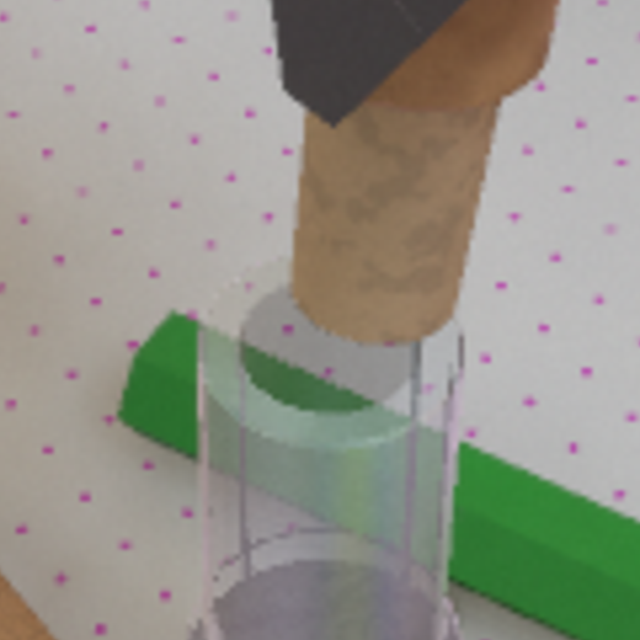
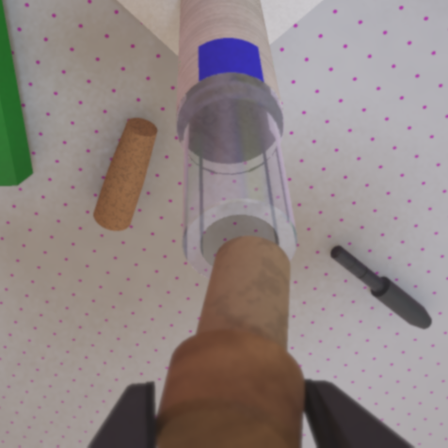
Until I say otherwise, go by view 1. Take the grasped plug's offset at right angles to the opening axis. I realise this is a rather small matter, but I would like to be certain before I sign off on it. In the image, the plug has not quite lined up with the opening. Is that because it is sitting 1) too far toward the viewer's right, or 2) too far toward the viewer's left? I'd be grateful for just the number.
1

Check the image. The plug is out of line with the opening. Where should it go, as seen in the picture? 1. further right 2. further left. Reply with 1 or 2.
2

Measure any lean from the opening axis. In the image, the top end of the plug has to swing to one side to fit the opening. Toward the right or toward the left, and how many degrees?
Toward the left, 5°

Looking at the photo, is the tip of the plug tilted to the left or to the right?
To the left.

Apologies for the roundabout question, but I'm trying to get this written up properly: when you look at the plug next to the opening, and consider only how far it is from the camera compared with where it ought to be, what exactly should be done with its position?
Move it farther from the camera

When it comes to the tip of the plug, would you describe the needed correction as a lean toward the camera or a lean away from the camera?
Away

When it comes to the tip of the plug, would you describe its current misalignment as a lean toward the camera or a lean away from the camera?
Toward
